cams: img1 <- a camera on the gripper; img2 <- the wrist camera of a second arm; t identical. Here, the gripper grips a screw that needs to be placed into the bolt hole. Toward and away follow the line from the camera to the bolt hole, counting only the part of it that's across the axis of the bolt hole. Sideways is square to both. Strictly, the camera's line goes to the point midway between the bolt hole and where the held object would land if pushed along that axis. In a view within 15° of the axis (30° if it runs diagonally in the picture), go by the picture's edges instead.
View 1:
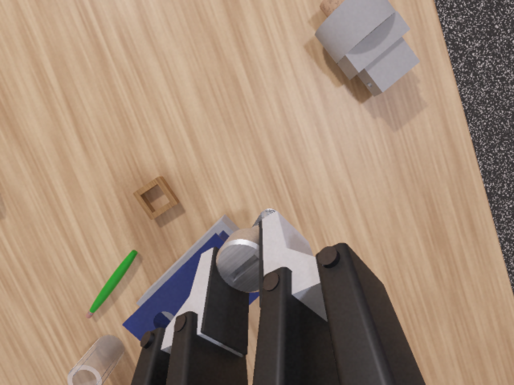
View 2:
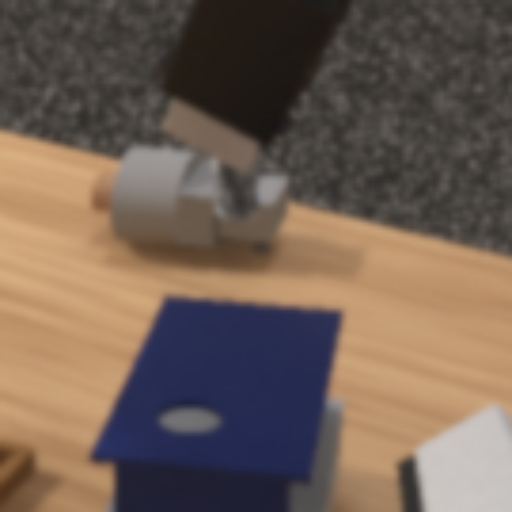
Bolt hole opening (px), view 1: [164, 322]
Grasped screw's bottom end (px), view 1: [270, 218]
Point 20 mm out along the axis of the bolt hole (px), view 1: [149, 349]
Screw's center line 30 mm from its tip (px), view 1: [251, 253]
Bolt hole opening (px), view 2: [190, 416]
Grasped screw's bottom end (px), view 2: [238, 207]
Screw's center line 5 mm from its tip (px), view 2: [237, 189]
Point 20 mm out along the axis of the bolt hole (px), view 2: [191, 311]
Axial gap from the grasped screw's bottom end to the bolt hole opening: 10.7 mm
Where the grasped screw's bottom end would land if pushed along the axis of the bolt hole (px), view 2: [237, 253]
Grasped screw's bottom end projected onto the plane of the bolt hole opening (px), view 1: [269, 213]
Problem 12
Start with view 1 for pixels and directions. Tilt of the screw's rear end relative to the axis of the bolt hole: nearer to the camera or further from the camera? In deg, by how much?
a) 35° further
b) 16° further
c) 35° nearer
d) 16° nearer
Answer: b
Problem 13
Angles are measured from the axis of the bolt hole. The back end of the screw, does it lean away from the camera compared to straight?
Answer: Yes
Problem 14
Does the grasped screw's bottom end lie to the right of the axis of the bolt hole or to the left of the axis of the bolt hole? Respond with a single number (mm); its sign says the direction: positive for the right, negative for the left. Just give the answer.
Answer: 28.6
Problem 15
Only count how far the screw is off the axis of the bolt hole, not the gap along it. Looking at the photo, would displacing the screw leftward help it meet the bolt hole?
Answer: Yes
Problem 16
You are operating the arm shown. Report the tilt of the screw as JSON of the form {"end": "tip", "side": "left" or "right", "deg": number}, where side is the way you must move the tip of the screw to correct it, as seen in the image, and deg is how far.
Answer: {"end": "tip", "side": "left", "deg": 10}
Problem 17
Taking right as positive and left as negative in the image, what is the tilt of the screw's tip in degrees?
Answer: 10°
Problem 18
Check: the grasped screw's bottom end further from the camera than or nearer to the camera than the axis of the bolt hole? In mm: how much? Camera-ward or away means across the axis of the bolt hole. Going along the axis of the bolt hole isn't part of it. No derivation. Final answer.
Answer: Nearer, 69.6 mm
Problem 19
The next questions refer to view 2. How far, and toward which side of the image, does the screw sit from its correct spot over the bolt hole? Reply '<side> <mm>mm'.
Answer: right 8.4mm
